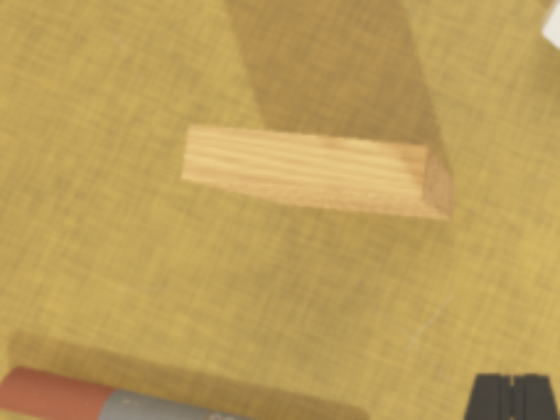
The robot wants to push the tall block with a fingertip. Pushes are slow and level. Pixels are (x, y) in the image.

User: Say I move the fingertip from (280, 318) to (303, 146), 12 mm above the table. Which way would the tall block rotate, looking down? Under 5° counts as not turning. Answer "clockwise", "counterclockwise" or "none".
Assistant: clockwise
